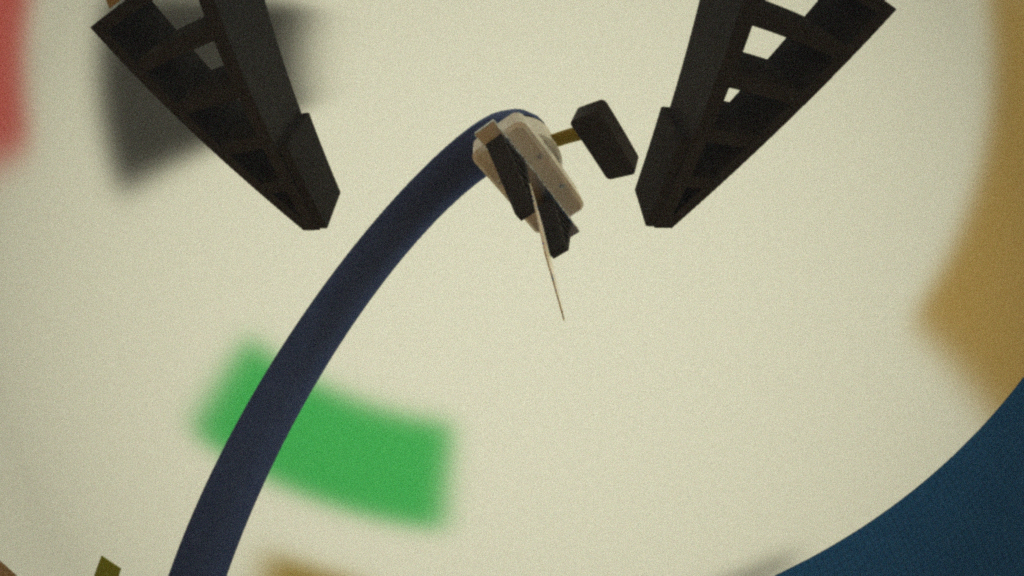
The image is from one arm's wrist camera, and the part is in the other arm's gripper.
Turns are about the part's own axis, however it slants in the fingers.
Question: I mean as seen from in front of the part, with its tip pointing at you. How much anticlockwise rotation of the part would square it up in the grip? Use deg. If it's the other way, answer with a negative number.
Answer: 20
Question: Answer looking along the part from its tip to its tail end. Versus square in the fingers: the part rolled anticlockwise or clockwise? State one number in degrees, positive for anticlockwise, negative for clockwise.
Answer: -20
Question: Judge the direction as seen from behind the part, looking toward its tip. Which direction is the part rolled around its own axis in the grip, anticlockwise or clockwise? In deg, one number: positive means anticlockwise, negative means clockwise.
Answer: 20
